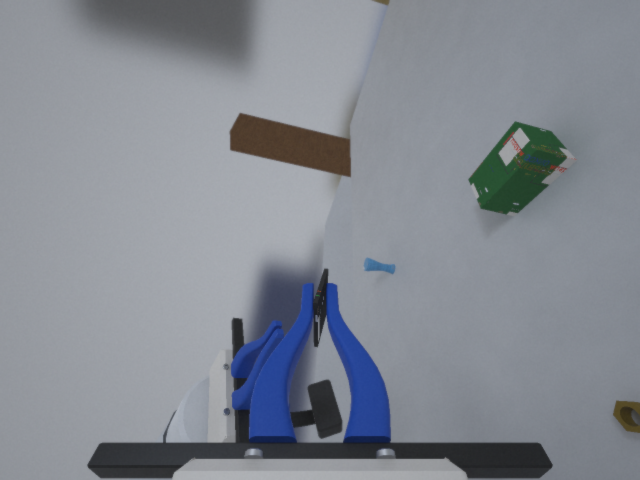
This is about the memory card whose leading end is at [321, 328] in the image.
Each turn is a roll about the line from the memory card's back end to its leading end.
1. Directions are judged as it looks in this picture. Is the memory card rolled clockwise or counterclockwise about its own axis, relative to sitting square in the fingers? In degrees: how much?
clockwise, 13°
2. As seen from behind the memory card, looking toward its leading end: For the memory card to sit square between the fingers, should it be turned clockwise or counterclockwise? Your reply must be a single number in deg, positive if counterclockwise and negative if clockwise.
13
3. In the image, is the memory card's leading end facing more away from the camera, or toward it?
away
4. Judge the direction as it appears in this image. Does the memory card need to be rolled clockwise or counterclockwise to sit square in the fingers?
counterclockwise
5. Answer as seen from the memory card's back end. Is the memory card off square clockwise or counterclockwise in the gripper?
clockwise
